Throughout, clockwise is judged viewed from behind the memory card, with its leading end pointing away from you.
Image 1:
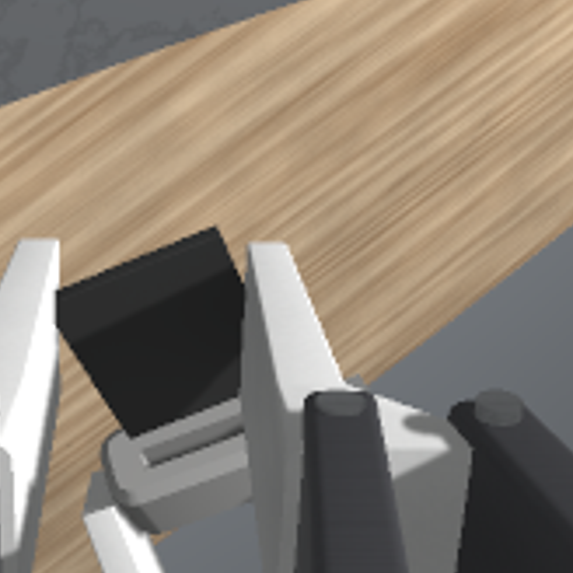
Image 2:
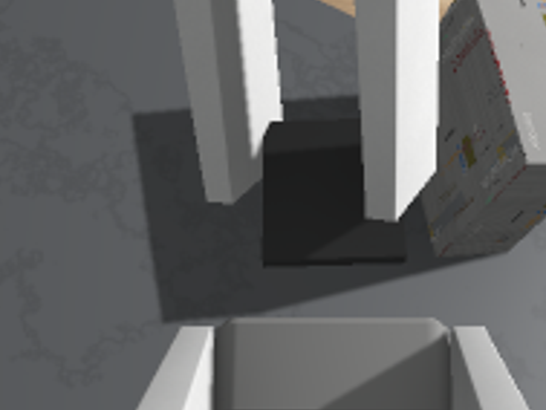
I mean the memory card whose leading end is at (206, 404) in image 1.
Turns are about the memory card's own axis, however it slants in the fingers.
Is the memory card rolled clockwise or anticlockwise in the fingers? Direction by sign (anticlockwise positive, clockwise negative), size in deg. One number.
13
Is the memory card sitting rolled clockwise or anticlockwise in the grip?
anticlockwise
